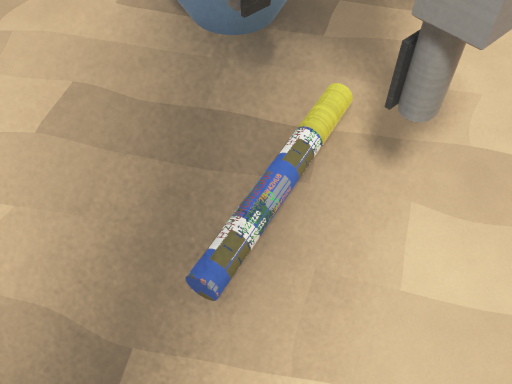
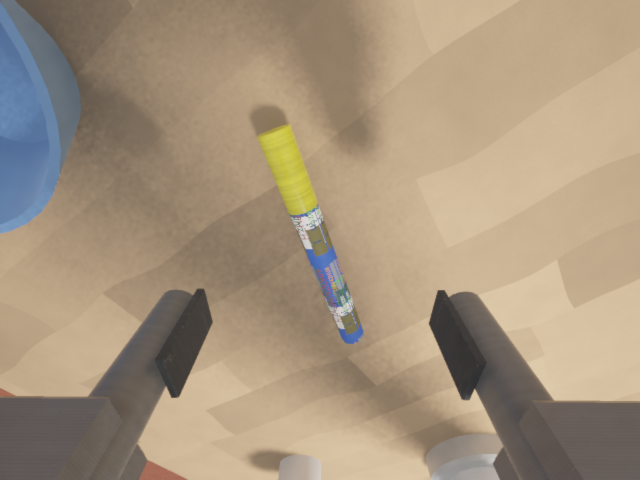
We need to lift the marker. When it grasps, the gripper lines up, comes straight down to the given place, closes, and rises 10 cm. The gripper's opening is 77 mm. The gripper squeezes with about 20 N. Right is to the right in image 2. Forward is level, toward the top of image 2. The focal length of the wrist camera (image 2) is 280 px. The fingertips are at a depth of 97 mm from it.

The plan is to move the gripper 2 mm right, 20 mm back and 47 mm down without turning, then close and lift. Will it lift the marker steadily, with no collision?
No

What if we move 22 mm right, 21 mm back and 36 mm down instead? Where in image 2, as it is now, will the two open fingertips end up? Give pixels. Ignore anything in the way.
(288, 287) and (444, 288)

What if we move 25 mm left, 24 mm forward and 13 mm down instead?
(137, 226) and (361, 227)

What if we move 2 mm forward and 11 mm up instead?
(196, 324) and (445, 326)

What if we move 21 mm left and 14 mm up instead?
(125, 336) and (379, 338)

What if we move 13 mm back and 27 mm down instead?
(235, 284) and (406, 285)

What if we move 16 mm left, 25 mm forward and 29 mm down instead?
(181, 205) and (378, 206)

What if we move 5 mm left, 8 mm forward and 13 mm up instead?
(171, 313) and (436, 315)
